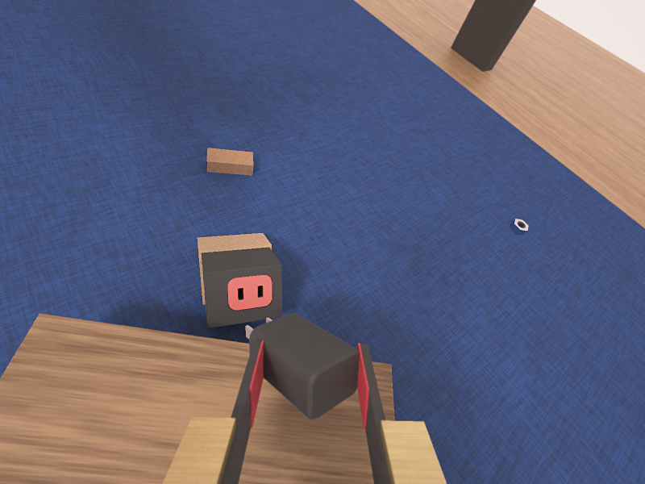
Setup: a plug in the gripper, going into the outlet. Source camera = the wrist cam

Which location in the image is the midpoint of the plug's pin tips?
(257, 326)
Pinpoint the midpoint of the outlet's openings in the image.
(250, 292)
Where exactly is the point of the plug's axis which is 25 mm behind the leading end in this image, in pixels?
(284, 346)
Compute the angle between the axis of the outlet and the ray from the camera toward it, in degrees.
26
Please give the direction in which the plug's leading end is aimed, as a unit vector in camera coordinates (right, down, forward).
[-0.68, -0.22, 0.70]
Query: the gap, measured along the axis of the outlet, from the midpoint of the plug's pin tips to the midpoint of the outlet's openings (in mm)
43
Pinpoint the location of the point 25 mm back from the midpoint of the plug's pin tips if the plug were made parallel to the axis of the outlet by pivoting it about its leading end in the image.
(266, 353)
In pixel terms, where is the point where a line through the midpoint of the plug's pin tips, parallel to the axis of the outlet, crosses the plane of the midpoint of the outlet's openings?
(245, 293)
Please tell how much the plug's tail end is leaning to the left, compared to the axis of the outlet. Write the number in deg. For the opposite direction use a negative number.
-21
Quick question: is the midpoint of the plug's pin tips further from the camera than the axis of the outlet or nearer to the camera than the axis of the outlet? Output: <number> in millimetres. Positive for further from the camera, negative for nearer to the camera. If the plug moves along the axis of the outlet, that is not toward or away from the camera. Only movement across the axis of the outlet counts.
-1
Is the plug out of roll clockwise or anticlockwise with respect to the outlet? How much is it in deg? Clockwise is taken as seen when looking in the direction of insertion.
0°
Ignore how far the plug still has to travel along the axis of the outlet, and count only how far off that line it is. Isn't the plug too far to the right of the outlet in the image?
No
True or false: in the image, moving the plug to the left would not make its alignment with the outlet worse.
False
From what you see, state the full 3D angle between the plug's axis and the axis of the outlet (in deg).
22
